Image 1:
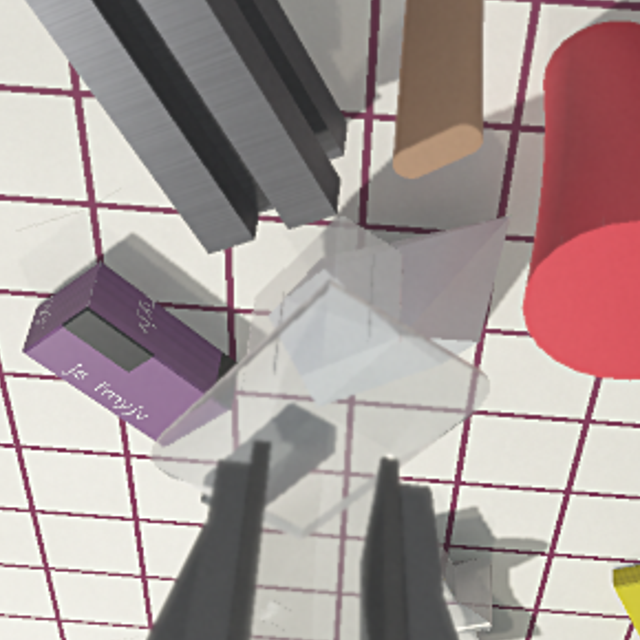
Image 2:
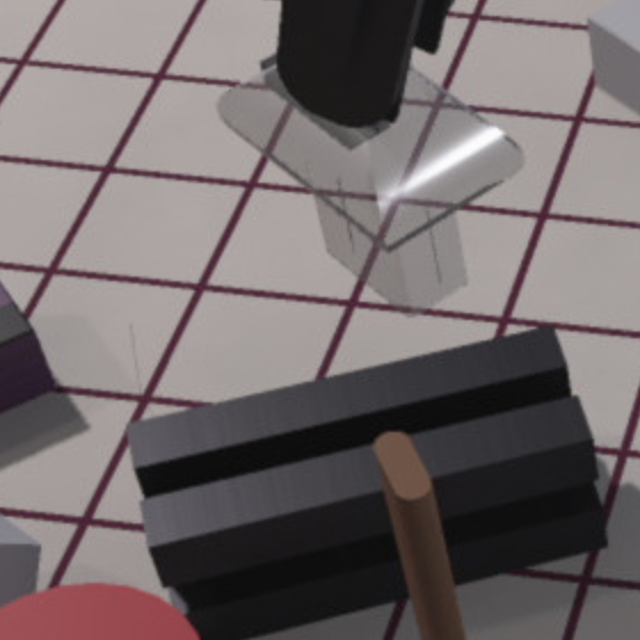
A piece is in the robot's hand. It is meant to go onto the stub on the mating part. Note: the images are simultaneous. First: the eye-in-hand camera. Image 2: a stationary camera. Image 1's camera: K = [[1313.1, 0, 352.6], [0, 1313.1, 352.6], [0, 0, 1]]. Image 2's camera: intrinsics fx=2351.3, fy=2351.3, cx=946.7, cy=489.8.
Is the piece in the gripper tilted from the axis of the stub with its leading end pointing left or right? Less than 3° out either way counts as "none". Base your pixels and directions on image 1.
none
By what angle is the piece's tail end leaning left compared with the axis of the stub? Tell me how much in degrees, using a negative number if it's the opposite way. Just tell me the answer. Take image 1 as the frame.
-1
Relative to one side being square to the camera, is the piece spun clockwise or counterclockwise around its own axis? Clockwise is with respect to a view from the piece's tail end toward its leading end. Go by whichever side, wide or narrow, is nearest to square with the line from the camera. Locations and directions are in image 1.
Clockwise
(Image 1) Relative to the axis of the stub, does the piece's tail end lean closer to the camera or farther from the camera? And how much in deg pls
Closer, 1°
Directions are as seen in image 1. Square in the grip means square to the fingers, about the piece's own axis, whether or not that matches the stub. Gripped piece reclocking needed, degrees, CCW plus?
+30°
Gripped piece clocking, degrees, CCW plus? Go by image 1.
-30°
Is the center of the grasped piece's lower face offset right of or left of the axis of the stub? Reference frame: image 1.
Left
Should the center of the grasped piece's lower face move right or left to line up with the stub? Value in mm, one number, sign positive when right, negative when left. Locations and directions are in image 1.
13.6
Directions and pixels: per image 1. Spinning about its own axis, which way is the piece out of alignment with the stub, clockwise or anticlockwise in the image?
It's out anticlockwise.
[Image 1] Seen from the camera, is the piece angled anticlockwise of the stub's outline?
Yes
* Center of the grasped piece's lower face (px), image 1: [327, 275]
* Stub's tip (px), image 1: [437, 152]
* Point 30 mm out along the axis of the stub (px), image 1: [430, 298]
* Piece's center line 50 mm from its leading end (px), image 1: [297, 600]
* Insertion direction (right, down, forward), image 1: [0.07, -0.73, 0.68]
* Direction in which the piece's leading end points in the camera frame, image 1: [0.05, -0.72, 0.69]
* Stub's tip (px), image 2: [402, 465]
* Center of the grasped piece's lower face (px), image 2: [397, 267]
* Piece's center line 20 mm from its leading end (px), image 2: [375, 161]
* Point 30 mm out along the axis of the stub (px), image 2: [368, 319]
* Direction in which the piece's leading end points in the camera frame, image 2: [-0.03, 0.64, 0.77]
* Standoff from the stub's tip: 26.9 mm
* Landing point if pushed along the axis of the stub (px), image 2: [425, 398]
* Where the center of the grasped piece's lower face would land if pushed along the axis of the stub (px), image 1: [343, 146]
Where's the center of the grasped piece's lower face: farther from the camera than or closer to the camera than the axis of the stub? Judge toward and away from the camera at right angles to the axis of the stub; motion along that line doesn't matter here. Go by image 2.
Farther
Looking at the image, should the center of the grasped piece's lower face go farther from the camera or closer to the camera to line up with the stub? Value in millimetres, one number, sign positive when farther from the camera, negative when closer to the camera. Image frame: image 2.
-12.5
